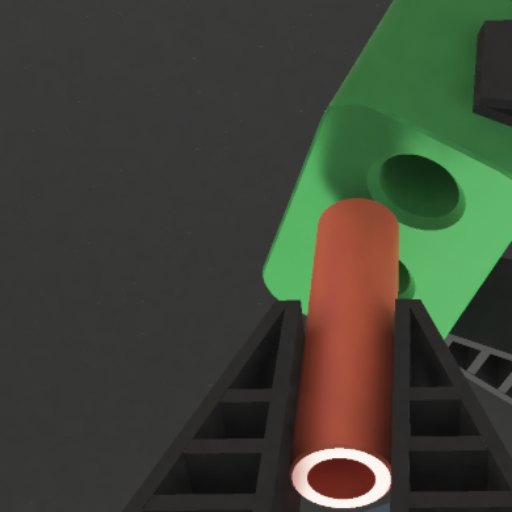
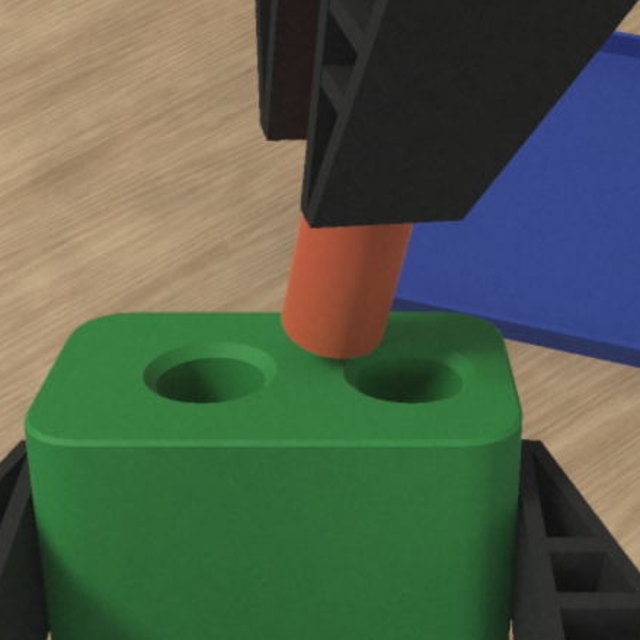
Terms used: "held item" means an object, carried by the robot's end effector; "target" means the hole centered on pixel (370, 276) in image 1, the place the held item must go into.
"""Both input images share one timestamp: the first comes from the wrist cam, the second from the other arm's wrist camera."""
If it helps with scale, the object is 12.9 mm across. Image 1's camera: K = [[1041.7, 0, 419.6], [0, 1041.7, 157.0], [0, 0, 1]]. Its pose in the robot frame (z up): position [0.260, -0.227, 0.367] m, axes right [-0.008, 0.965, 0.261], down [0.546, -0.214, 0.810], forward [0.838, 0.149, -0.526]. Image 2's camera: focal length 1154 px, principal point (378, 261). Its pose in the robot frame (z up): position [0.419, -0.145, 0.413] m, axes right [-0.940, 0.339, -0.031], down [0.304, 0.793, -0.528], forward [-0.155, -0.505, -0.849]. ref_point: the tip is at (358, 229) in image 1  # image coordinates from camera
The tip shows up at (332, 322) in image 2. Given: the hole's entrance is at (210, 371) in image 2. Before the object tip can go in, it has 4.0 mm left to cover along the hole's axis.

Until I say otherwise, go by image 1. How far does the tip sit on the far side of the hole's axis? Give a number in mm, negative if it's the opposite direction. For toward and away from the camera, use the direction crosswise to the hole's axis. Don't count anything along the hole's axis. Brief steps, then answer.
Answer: Image 1: tip at (358, 229), hole at (370, 276)
Image 2: tip at (332, 322), hole at (210, 371)
Let g be the gap along the axis, d the offset away from image 1's camera, and s the offset to the right in image 1
s ≈ -5.3 mm
In image 1 it looks -5.8 mm out along the axis: 0.8 g + 0.6 d + 0.01 s = -5.8
In image 2 it looks 15.4 mm across the axis (right is positive): -0.99 d - 0.14 s = 15.4
Solving: g = 3.9 mm, d = -14.8 mm
So: -14.8
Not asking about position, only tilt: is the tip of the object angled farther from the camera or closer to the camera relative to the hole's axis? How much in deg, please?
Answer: 11° farther
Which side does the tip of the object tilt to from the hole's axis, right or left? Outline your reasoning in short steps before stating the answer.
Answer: Tip at (358, 229)
30 mm back along its center line: (348, 377)
If it were straight, that would be at (281, 380)
The difference has a component of 58.7 px right
At about 7.32 px/mm, that's 58.7 / 7.32 = 8.0 mm
Its tail end leans asin(8.0 / 30) = 15° that way, so its tip points left
So: Left
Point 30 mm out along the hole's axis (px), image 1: (301, 420)
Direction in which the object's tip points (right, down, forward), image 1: [0.00, -0.61, 0.79]
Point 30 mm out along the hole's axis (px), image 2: (197, 131)
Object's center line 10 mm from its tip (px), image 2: (347, 260)
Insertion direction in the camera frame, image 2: [0.00, 0.93, 0.37]
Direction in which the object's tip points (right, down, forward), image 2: [-0.20, 0.78, 0.60]
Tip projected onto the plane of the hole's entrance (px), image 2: (333, 351)
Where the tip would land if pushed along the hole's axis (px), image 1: (367, 212)
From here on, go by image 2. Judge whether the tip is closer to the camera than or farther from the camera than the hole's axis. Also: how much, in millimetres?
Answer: 4.0 mm farther
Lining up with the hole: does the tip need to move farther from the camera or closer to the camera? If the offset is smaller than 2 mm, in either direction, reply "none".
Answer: Closer
